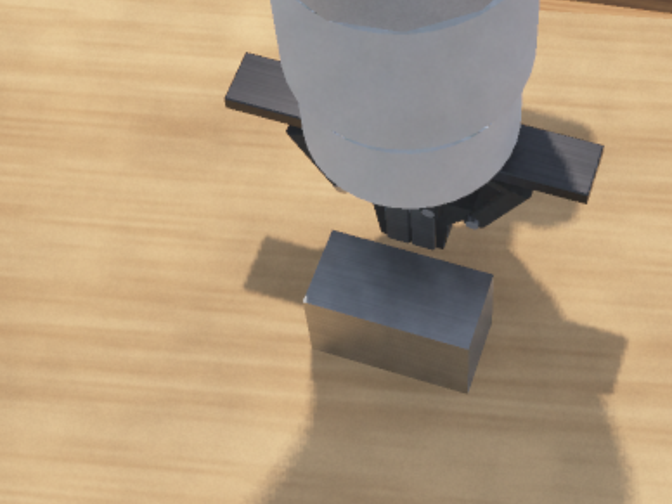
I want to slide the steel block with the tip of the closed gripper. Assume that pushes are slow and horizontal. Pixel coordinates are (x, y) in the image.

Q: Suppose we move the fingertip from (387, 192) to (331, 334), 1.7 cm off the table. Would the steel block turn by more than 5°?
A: Yes
